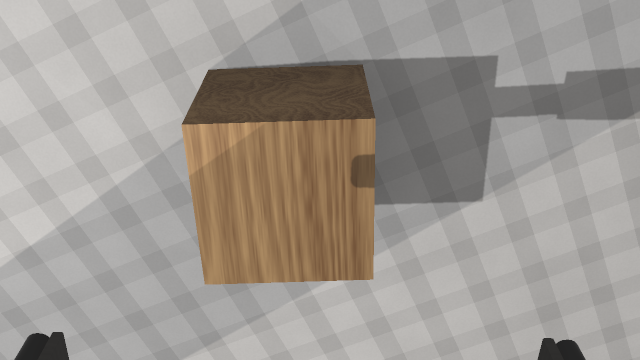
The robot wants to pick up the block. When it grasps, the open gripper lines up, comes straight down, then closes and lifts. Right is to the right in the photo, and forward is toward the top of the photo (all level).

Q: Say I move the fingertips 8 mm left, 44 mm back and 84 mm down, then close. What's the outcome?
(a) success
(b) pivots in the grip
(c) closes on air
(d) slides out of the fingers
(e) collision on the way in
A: c
